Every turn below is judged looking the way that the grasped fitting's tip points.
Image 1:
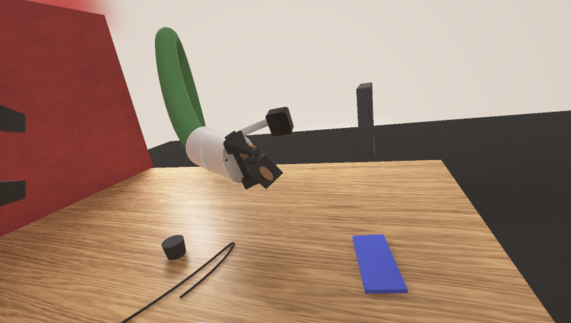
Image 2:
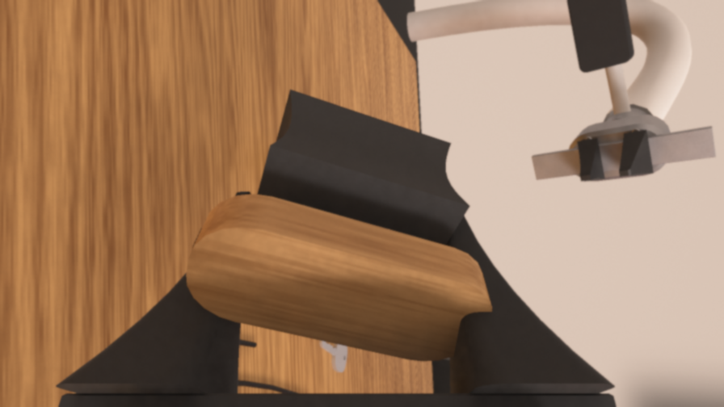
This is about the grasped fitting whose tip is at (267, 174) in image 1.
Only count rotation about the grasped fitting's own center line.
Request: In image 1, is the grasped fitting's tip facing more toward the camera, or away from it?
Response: Toward
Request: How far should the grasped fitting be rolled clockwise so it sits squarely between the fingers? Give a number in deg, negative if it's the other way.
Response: -20
